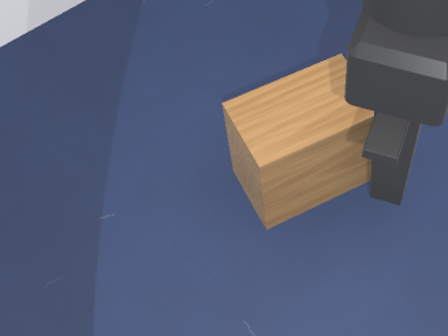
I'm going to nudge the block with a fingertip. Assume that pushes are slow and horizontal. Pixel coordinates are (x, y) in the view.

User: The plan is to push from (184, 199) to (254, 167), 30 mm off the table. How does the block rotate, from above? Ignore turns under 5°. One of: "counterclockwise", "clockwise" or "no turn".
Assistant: no turn
